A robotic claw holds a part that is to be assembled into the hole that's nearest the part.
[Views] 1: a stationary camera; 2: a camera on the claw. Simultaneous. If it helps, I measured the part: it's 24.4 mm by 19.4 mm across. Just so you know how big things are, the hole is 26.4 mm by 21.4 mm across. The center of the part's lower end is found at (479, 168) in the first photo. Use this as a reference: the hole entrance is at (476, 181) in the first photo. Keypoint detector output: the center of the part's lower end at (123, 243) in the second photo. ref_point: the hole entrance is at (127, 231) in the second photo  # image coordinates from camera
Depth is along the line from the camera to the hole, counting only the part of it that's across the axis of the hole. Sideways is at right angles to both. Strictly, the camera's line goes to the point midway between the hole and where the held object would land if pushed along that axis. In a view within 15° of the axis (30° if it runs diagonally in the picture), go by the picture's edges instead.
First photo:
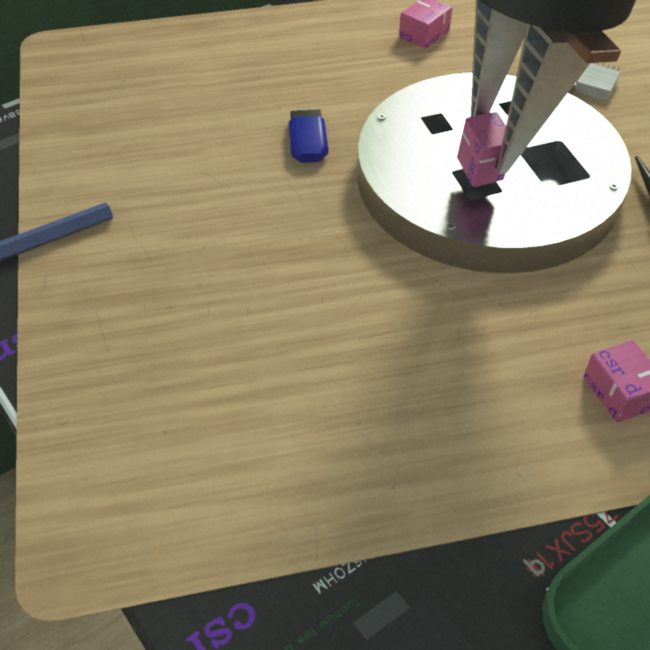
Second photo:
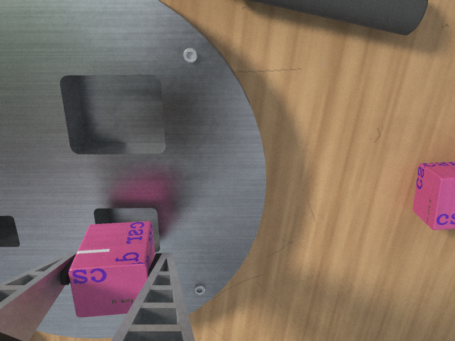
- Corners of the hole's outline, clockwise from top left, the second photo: (93, 208), (156, 208), (160, 252), (99, 252)
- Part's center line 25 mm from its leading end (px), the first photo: (488, 135)
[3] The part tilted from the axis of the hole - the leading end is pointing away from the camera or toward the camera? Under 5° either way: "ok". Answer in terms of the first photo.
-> Away
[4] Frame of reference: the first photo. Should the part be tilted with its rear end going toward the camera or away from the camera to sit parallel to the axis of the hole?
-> Away
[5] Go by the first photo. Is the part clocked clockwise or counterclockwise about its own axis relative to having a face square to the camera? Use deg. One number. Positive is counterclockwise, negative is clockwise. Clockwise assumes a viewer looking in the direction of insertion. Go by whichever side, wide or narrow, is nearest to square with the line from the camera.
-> 35
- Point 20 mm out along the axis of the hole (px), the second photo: (114, 257)
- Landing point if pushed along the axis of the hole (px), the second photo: (129, 231)
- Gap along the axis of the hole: 10.3 mm
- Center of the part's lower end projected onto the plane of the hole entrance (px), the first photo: (477, 182)
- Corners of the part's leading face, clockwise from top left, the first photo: (455, 156), (486, 149), (504, 180), (473, 187)
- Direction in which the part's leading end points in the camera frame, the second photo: [-0.12, -0.36, 0.92]
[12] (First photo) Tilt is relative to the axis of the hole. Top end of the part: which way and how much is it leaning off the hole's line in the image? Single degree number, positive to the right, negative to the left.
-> 3°
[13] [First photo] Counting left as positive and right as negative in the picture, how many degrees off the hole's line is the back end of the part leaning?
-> -3°
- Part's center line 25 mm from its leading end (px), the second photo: (113, 282)
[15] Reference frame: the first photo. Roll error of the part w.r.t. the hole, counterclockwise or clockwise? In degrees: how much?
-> 0°
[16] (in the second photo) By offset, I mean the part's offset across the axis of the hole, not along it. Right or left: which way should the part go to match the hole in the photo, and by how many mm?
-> Left, 0.7 mm
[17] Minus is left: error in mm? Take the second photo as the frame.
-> 0.7 mm
